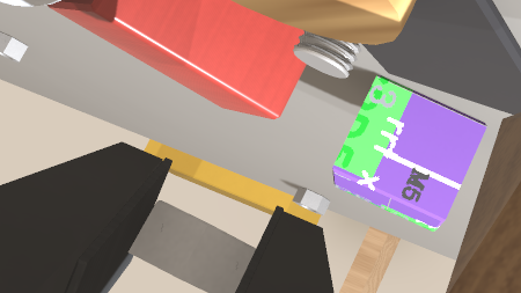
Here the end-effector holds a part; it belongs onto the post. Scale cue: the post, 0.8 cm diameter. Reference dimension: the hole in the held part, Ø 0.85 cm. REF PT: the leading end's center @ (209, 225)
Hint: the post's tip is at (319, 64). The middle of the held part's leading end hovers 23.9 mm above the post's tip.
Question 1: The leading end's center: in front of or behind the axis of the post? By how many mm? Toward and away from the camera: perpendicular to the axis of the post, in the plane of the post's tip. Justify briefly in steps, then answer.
Leading end at (209, 225), post at (319, 64)
Gap along the axis ≈ 23.9 mm
Pushed straight on, it lands at (297, 49)
Its miss has a component of 3.8 px toward the viewer
Scale that way ≈ 1.67 px/mm
Offset = 3.8 / 1.67 = 2.3 mm
Final answer: in front, 2.3 mm

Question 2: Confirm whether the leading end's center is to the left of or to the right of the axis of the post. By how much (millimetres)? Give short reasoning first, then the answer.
Leading end at (209, 225), post at (319, 64)
Gap along the axis ≈ 23.9 mm
Pushed straight on, it lands at (297, 49)
Its miss has a component of 26.6 px to the left
Scale that way ≈ 8.06 px/mm
Offset = 26.6 / 8.06 = 3.3 mm
Final answer: left, 3.3 mm

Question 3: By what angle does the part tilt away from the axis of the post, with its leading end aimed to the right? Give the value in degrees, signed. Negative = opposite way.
+2
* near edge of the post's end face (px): (323, 59)
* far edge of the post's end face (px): (316, 70)
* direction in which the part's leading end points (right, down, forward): [0.44, -0.87, 0.24]
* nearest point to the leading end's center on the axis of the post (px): (234, 237)
